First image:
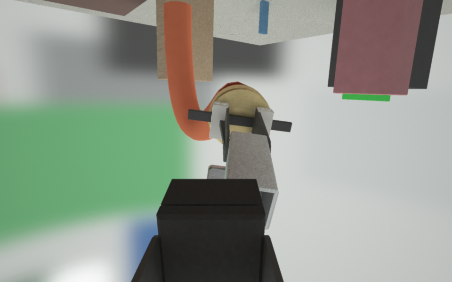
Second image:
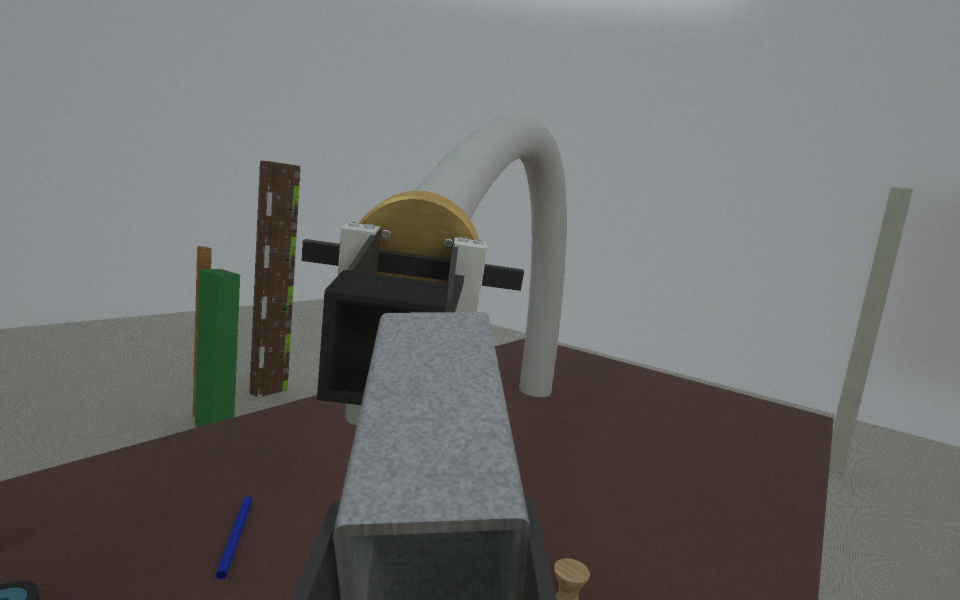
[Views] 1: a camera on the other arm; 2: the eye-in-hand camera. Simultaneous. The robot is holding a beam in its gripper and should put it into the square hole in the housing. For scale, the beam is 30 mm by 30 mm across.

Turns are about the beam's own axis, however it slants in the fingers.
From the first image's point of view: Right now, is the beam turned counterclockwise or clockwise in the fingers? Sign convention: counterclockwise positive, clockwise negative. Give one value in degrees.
0

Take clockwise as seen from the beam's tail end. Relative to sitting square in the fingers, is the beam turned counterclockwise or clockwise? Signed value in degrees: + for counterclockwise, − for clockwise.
0

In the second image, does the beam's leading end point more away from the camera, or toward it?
Away
